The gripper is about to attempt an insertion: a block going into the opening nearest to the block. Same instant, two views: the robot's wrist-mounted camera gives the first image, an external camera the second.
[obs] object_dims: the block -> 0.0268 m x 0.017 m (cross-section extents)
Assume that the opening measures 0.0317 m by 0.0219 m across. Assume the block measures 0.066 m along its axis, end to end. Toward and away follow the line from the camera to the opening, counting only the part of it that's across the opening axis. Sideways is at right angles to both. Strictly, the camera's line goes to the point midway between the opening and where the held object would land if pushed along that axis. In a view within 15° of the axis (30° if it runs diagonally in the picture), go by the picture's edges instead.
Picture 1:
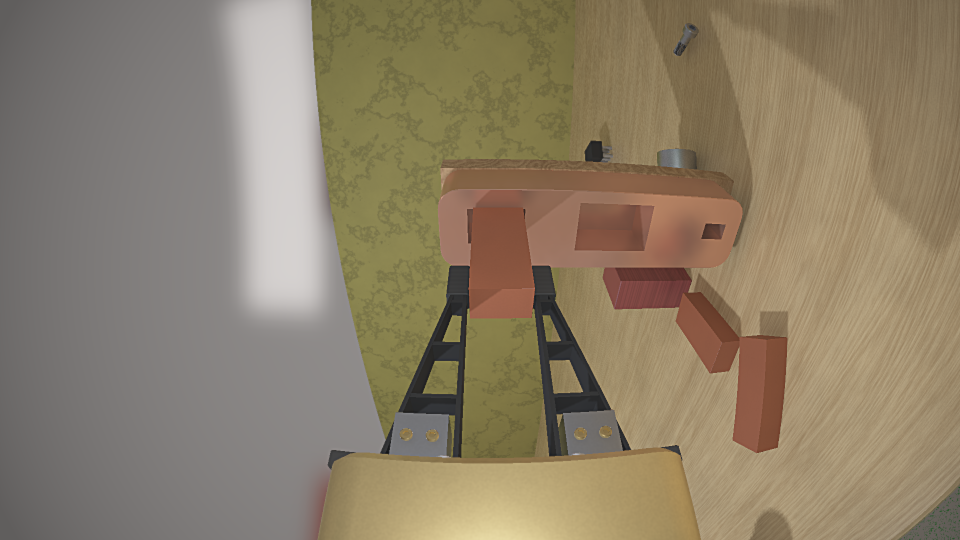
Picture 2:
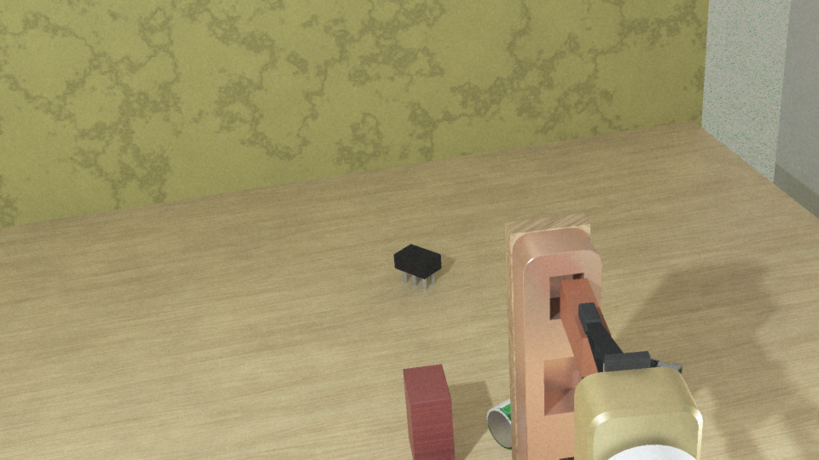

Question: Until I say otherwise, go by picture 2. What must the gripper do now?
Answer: Swing the block's back end 4° right, pivoting on its tip. Move the block 3.4 mm left and 2.5 mm closer to the camera. Then guide it straight in.
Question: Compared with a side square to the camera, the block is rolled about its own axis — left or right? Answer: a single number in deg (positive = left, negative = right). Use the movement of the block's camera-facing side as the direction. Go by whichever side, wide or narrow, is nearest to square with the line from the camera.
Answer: -18
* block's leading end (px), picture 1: (497,220)
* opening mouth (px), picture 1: (496,226)
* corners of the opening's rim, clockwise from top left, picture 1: (467,209), (525,209), (523,243), (468,243)
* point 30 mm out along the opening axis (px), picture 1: (497,256)
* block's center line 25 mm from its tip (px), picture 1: (499,247)
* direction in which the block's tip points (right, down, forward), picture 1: [0.00, -0.63, 0.78]
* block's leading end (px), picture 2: (573,297)
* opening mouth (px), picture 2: (566,296)
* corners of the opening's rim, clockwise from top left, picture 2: (549,277), (584,272), (583,315), (550,320)
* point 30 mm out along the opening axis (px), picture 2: (579,321)
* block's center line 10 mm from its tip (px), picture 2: (576,306)
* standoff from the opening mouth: 0.7 mm
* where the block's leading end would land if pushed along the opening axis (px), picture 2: (573,297)
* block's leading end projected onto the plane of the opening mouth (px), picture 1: (497,220)
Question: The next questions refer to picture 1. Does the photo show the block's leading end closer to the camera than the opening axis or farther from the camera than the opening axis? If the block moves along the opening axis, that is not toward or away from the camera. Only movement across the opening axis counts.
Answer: closer
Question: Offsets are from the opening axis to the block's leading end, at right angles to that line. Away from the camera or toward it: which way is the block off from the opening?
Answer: toward
